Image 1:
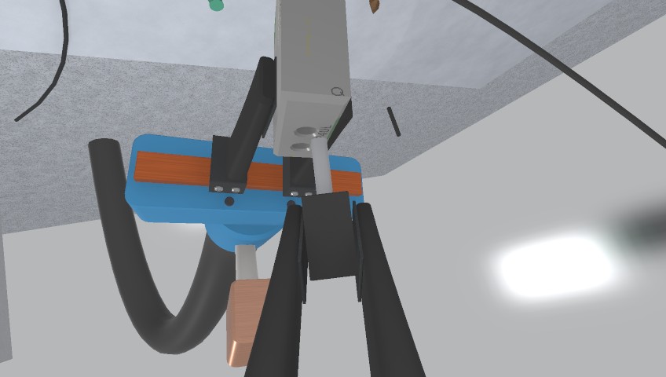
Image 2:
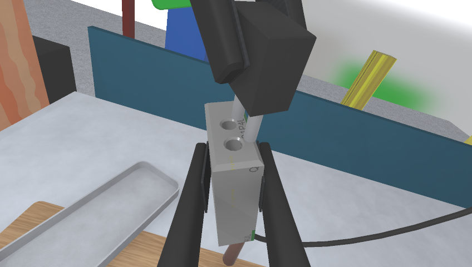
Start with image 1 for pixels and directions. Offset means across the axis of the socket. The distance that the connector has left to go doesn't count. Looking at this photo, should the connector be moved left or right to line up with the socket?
It should be moved left.
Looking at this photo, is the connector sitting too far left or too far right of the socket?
It's sitting too far right.
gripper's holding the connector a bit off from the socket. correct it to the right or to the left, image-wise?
to the left
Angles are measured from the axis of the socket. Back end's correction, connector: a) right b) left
b
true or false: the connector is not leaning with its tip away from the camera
true
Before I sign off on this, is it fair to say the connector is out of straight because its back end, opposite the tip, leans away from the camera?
Yes
